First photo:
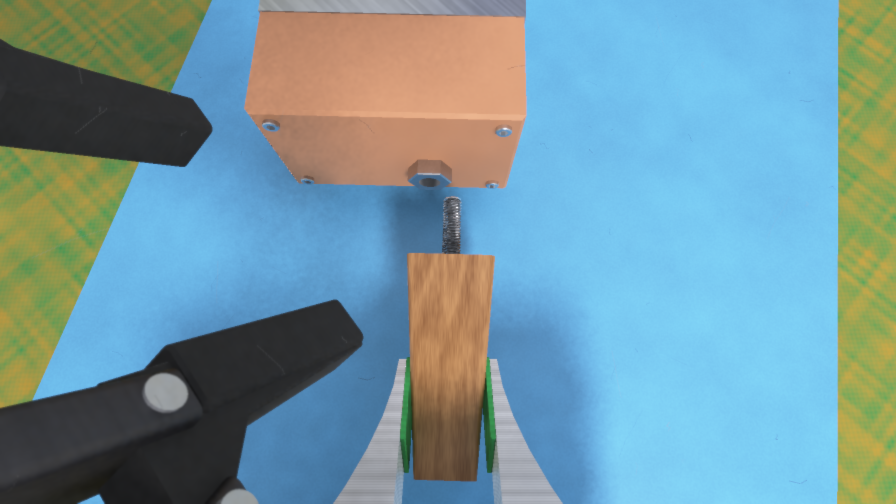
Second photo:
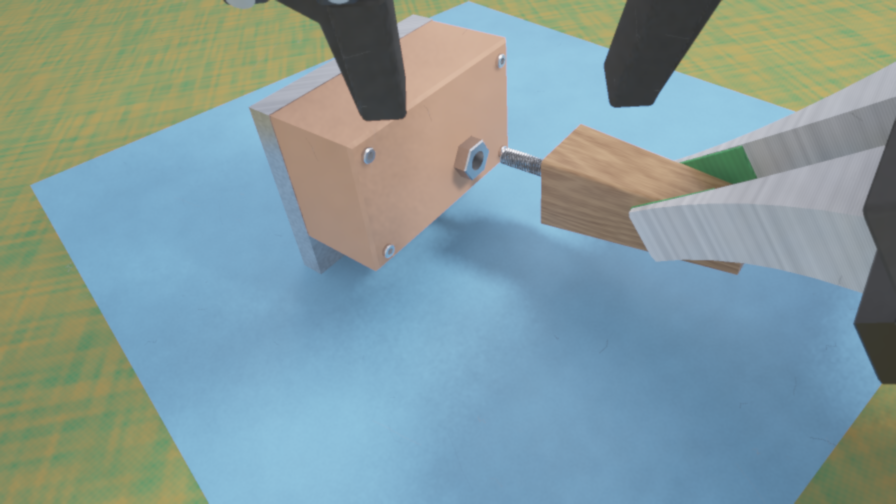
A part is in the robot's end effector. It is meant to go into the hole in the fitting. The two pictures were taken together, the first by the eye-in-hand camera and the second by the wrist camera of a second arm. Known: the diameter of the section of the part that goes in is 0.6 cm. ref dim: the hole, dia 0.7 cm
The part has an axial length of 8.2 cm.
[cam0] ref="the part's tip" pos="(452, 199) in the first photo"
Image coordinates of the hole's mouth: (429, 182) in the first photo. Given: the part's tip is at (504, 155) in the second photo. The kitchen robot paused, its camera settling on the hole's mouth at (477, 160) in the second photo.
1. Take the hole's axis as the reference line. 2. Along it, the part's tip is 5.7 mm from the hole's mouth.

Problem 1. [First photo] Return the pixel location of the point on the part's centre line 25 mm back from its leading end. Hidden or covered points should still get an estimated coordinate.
(450, 274)
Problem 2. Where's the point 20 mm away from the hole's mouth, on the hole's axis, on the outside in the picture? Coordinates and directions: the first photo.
(427, 241)
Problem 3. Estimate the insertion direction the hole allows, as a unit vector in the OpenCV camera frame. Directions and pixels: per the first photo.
[0.03, -0.96, 0.28]
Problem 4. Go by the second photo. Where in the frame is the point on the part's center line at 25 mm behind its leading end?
(568, 176)
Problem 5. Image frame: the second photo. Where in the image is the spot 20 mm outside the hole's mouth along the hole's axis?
(528, 178)
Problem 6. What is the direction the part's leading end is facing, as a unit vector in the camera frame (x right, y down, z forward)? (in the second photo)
[-0.78, -0.36, 0.51]
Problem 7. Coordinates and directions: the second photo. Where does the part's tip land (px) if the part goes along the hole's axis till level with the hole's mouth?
(490, 151)
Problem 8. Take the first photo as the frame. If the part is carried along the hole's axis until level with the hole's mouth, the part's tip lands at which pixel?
(452, 183)
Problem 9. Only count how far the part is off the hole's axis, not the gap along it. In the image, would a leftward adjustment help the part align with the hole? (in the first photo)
Yes
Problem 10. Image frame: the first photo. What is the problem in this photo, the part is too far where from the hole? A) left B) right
B
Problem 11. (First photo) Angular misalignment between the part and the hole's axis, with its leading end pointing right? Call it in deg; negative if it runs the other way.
0
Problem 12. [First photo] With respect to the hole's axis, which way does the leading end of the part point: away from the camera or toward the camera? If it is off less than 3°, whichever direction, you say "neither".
neither
